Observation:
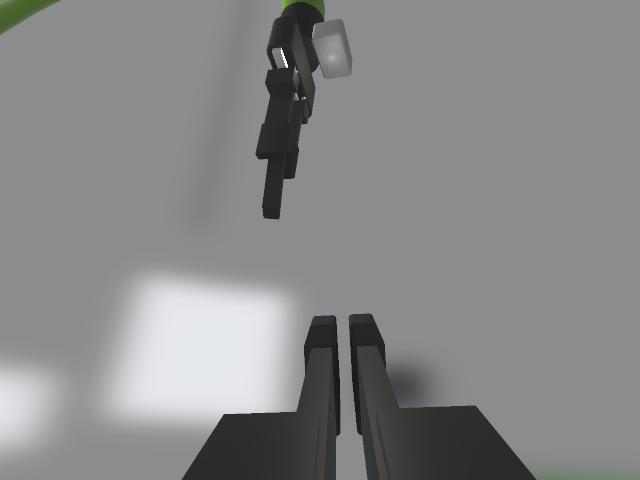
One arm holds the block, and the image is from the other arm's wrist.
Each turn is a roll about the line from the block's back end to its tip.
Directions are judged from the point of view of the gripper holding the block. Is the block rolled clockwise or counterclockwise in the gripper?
counterclockwise
